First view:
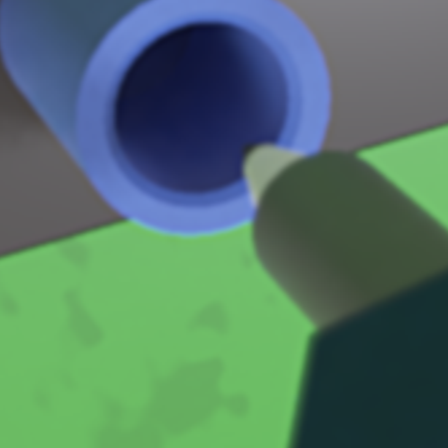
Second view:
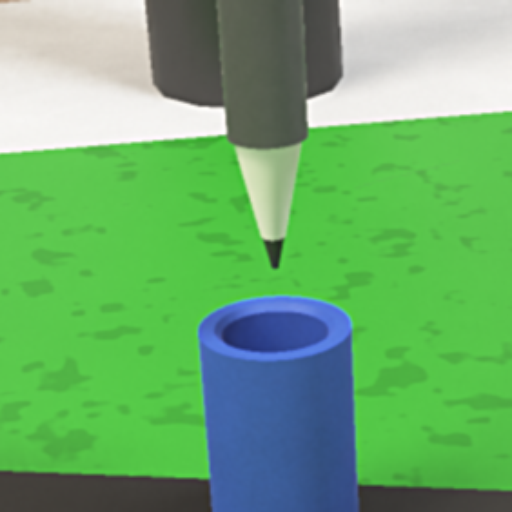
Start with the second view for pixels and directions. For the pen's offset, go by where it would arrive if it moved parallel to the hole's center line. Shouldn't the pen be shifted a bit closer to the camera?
No
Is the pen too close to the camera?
Yes.
